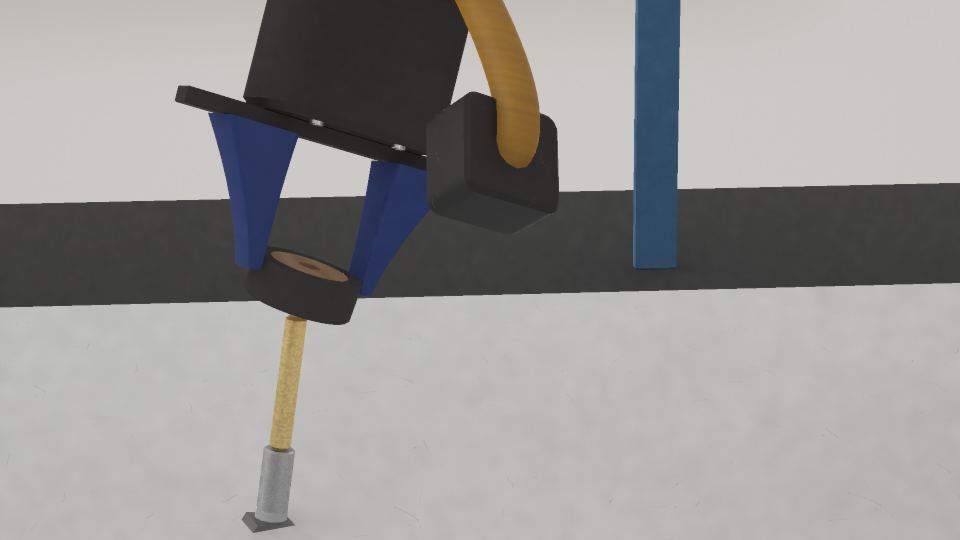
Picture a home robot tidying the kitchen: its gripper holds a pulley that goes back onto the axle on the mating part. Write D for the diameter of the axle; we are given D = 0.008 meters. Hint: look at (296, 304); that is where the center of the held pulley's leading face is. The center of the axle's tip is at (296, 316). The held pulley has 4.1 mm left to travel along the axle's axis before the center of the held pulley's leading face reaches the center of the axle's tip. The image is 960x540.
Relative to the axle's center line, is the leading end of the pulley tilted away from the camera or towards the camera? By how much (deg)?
Away, 2 deg
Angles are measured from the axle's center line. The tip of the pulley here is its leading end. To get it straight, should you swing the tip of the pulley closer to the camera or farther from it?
closer
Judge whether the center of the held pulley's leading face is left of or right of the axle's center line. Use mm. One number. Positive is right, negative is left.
-1
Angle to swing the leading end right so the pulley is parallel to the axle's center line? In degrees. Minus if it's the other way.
11
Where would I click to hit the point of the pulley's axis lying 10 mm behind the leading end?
(305, 278)
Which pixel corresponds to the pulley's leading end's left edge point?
(243, 286)
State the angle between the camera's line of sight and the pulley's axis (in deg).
78 deg
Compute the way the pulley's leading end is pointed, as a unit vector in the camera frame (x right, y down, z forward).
[-0.34, 0.93, 0.15]
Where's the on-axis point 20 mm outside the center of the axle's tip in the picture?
(303, 262)
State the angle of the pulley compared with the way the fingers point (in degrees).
12 deg
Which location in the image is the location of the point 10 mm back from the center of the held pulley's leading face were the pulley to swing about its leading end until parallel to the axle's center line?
(299, 277)
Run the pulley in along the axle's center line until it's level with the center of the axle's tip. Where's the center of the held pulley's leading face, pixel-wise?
(295, 315)
